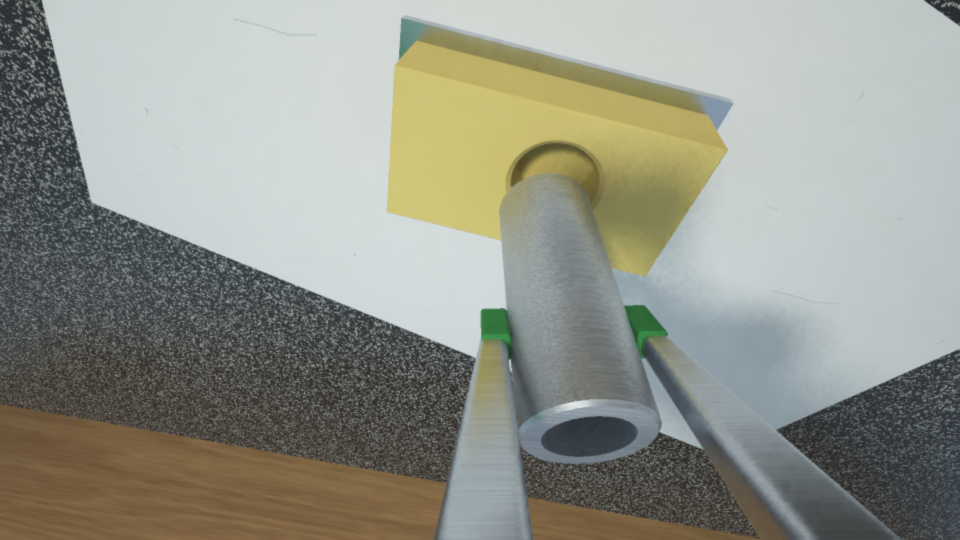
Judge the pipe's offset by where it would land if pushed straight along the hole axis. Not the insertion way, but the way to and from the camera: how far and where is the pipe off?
2.5 mm too far from the camera
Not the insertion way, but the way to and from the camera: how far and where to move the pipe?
2.5 mm closer to the camera
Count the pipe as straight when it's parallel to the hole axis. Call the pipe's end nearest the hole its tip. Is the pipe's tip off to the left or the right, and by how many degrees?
The left, 9°
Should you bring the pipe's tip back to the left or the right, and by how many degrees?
The right, 9°
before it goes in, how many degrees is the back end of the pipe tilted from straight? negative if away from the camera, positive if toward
-4°
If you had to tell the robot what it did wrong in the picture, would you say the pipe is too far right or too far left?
I'd say it's too far left.
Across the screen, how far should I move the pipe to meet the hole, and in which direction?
3.5 mm to the right
